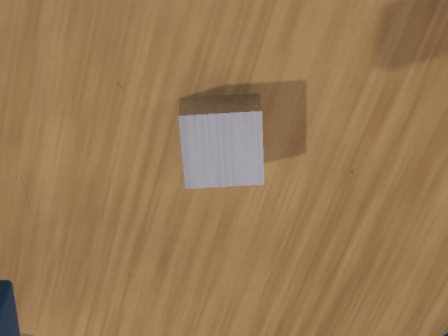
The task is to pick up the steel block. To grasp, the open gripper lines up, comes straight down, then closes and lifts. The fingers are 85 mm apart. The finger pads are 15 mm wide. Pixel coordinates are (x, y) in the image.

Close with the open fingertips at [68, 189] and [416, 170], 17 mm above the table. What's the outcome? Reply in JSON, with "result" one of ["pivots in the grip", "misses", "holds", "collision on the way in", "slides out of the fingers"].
{"result": "misses"}
